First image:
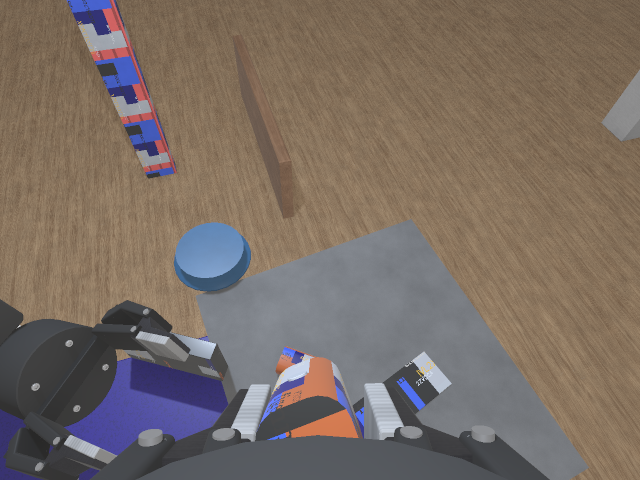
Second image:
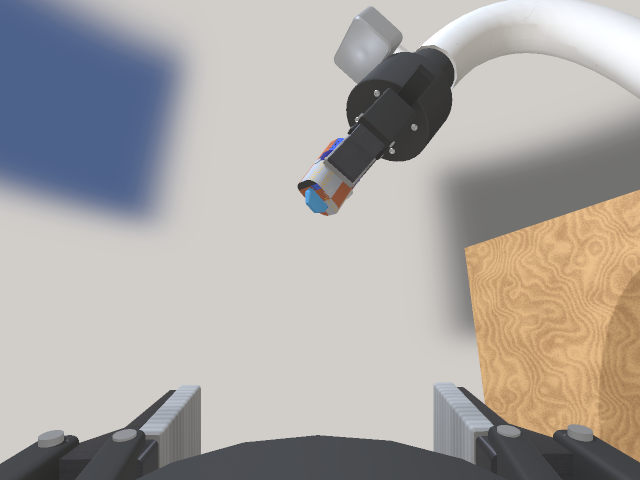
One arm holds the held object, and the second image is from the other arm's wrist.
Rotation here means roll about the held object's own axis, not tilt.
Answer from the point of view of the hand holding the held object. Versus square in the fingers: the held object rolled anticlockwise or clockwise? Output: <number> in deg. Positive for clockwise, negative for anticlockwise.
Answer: -20

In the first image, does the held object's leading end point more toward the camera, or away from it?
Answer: Away
